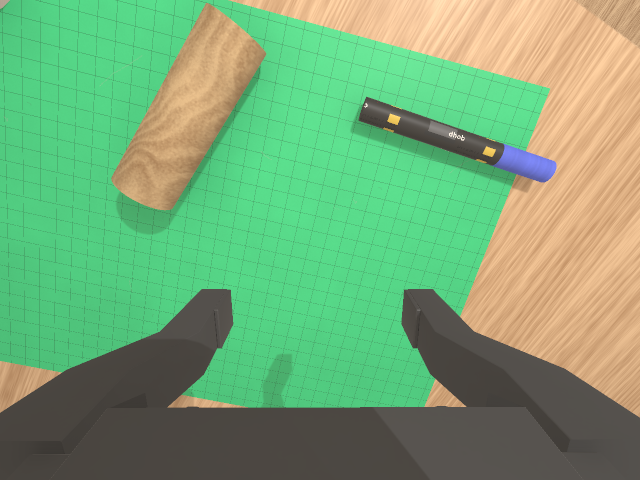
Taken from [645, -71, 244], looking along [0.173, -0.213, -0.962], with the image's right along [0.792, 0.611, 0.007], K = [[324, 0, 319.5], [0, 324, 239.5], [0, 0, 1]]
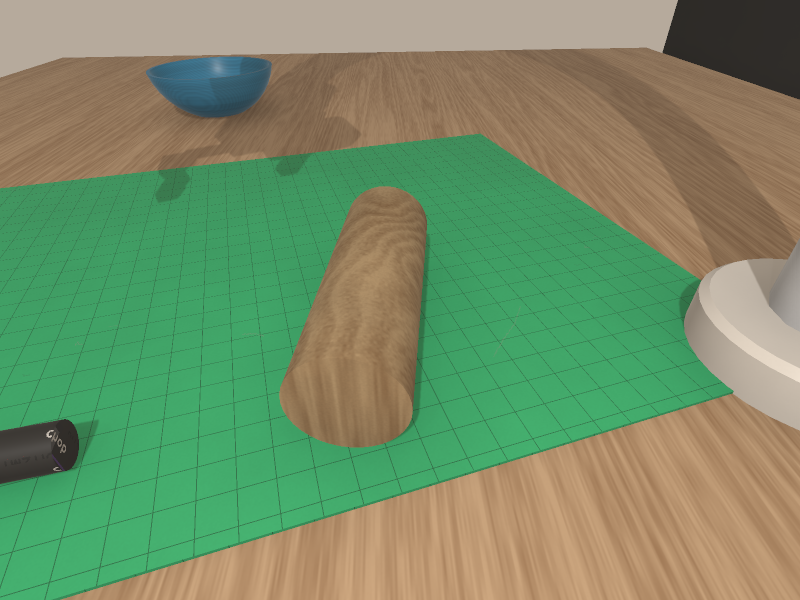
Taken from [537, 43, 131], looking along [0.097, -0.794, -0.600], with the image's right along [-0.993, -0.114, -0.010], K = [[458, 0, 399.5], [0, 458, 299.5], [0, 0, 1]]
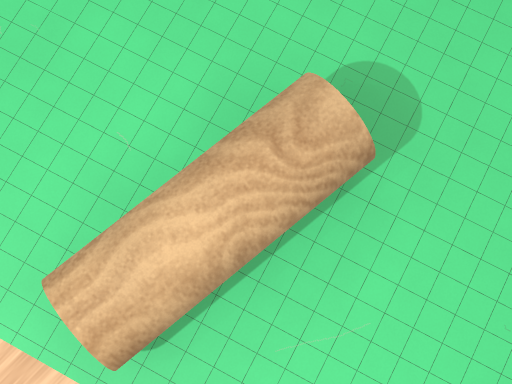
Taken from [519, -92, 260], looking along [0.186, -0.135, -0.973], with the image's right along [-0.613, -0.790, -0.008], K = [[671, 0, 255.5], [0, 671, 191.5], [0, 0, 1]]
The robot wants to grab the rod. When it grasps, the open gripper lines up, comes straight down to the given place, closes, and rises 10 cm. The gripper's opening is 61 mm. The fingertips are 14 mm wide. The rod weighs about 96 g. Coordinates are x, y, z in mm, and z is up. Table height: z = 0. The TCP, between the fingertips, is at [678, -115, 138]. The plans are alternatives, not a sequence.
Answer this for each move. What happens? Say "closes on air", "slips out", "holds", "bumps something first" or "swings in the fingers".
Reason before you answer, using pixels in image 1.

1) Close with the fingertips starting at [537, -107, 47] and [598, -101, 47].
Open fingertips: [122, 75] and [221, 138]
Their height above the table: 47 mm
Way in: clear.
Between the pads: nothing. They close 6 mm short of it.
Answer: closes on air

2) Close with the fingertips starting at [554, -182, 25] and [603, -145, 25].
Open fingertips: [110, 197] and [201, 197]
Their height above the table: 25 mm
Way in: clear.
The fingers overlap it by 16 mm from their tips.
They meet a corner or a slope.
That's too steep for friction to hold.
Answer: slips out

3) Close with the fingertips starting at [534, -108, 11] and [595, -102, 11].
Open fingertips: [149, 86] and [232, 138]
Their height above the table: 11 mm
Way in: clear.
The fingers overlap it by 30 mm from their tips.
Width at the pads: 41 mm
Once gripped, the pads press on it head-on.
Weight: about 96 g
Center of mass: [187, 116], 2 mm horizontally from the middle of where it's gripped
The pads can hold that.
Answer: holds

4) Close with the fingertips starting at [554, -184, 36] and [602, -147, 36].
Open fingertips: [97, 201] and [192, 202]
Their height above the table: 36 mm
Way in: clear.
The fingers overlap it by 5 mm from their tips.
They meet a corner or a slope.
That's too steep for friction to hold.
Answer: slips out

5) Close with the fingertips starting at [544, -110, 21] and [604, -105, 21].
Open fingertips: [153, 95] and [238, 150]
Their height above the table: 21 mm
Way in: clear.
The fingers overlap it by 20 mm from their tips.
Width at the pads: 41 mm
Once gripped, the pads press on it head-on.
Weight: about 96 g
Center of mass: [187, 116], 1 mm horizontally from the middle of where it's gripped
The pads can hold that.
Answer: holds

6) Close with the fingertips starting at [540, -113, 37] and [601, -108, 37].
Open fingertips: [131, 91] and [224, 150]
Their height above the table: 37 mm
Way in: clear.
The fingers overlap it by 4 mm from their tips.
They meet a corner or a slope.
That's too steep for friction to hold.
Answer: slips out

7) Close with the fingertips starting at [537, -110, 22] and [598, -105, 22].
Open fingertips: [143, 88] and [229, 143]
Their height above the table: 22 mm
Way in: clear.
The fingers overlap it by 19 mm from their tips.
Width at the pads: 41 mm
Once gripped, the pads press on it about 5° from head-on.
Weight: about 96 g
Center of mass: [187, 116], 0 mm horizontally from the middle of where it's gripped
The pads can hold that.
Answer: holds

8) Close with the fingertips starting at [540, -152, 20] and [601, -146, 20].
Open fingertips: [117, 146] and [200, 196]
Their height above the table: 20 mm
Way in: clear.
The fingers overlap it by 21 mm from their tips.
Width at the pads: 41 mm
Once gripped, the pads press on it head-on.
Weight: about 96 g
Center of mass: [187, 116], 42 mm horizontally from the middle of where it's gripped
The pads can hold that.
Answer: holds
